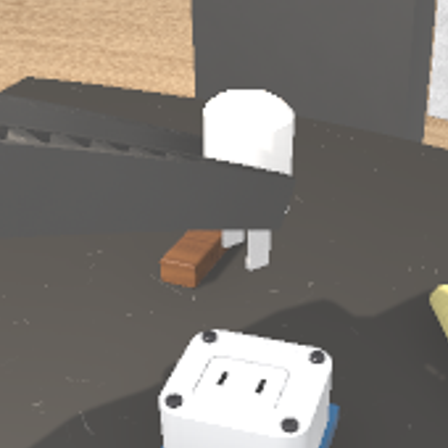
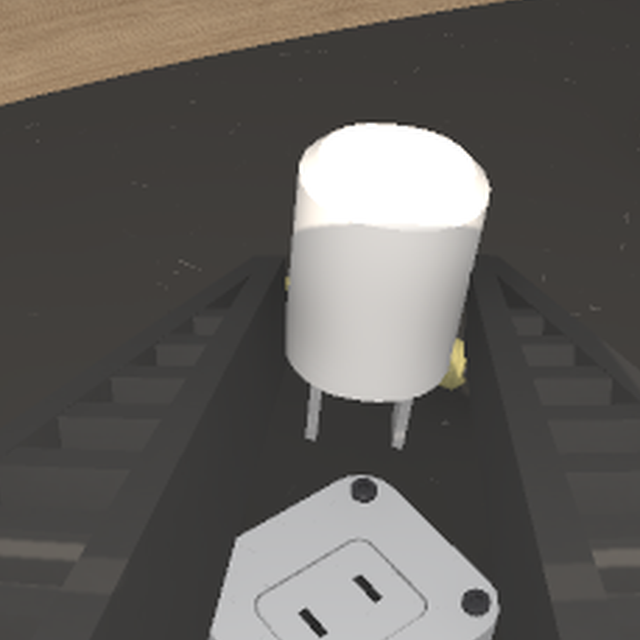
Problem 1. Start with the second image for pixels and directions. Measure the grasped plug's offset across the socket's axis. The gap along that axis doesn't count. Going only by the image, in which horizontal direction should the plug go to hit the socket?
Leftward

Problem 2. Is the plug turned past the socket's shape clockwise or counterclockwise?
clockwise

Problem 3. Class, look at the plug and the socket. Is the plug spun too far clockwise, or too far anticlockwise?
clockwise

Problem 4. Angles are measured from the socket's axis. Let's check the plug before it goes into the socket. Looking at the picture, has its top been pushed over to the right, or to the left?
Right

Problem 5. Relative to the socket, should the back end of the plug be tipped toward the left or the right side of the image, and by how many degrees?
Toward the left side, 4.4 degrees

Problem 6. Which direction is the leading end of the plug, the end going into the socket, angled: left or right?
left

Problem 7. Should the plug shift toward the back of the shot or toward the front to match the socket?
Toward the front
